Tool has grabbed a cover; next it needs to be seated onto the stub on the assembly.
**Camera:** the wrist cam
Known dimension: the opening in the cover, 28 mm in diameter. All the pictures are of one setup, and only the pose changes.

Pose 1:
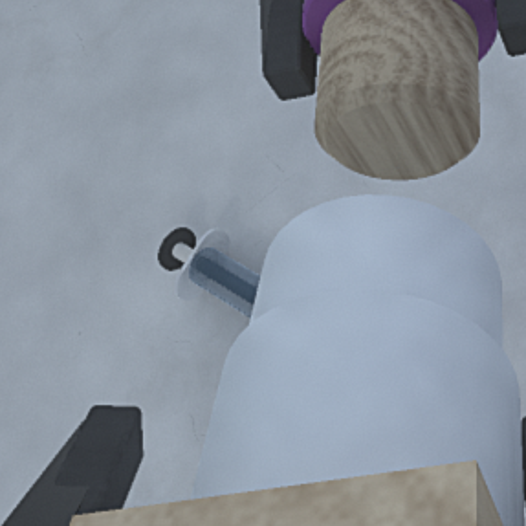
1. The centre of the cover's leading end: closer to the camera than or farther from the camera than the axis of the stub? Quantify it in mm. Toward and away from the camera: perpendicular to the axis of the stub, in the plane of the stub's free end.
Farther, 12.7 mm

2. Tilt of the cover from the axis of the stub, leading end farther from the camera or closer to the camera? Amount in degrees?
Farther, 19°

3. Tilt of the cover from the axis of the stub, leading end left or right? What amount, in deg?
Right, 3°
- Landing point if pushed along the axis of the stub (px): [385, 185]

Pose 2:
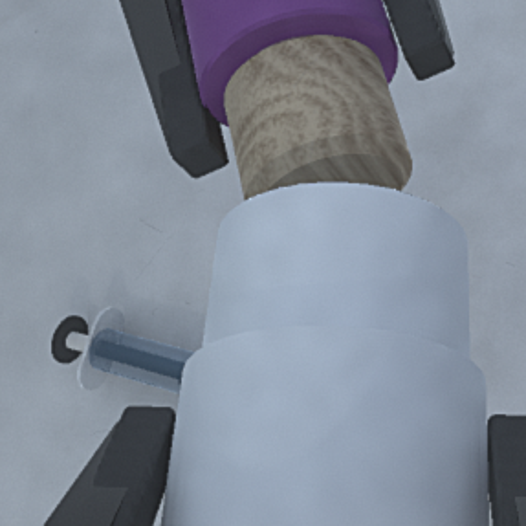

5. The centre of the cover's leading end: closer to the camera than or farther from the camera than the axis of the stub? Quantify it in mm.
Farther, 2.1 mm

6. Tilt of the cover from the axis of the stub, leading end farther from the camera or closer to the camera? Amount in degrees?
0°

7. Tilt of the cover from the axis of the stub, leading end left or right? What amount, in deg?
Right, 16°
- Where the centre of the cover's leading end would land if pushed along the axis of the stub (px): [333, 203]

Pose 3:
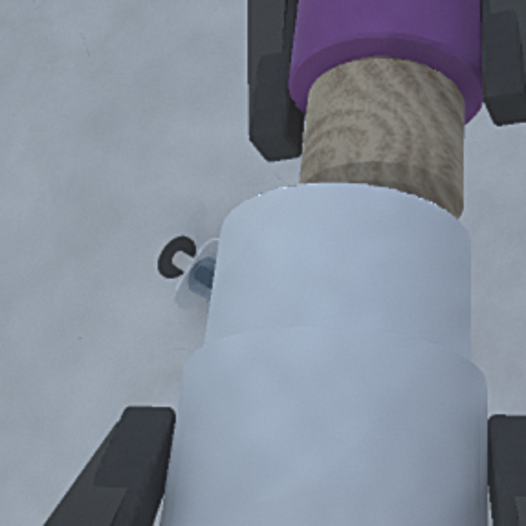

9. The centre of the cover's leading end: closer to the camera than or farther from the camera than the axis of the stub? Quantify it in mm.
Closer, 3.9 mm

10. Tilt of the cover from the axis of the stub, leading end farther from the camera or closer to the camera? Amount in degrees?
Closer, 1°

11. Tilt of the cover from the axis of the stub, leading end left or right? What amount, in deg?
0°
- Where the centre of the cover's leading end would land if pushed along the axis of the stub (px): [349, 201]

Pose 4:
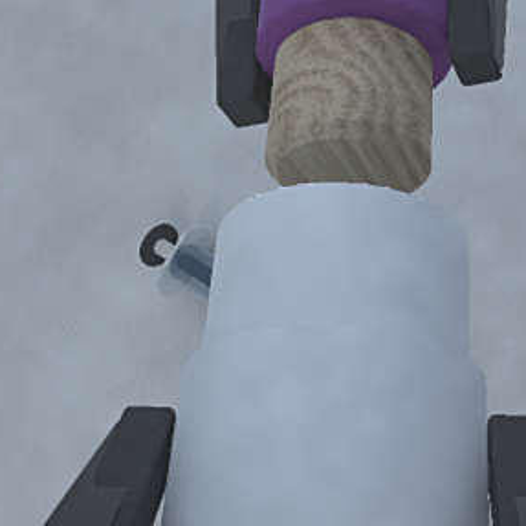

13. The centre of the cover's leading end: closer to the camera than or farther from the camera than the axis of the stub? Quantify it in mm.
0.0 mm

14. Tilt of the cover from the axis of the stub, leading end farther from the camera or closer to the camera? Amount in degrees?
0°

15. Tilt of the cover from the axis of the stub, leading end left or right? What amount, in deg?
0°
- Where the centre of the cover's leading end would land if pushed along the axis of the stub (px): [347, 176]

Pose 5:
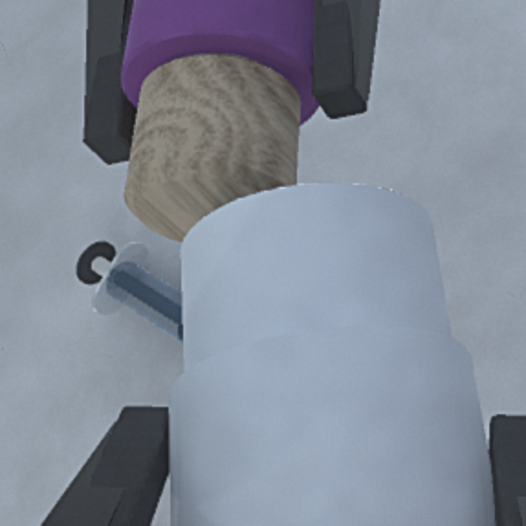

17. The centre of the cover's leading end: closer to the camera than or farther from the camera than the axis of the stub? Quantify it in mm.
Closer, 5.2 mm

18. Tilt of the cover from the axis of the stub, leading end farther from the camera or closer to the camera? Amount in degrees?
0°

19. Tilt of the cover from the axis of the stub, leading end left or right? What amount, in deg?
Left, 8°
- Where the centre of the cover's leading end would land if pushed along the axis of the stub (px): [310, 204]

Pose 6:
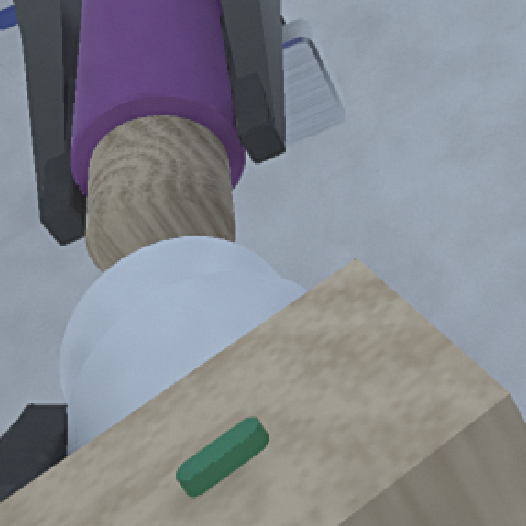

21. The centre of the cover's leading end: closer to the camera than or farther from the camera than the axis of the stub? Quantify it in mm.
Closer, 2.4 mm

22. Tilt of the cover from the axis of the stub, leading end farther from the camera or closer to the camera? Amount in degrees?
Farther, 24°

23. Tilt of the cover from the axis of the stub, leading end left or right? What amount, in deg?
Left, 12°
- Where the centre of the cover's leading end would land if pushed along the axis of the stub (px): [177, 234]
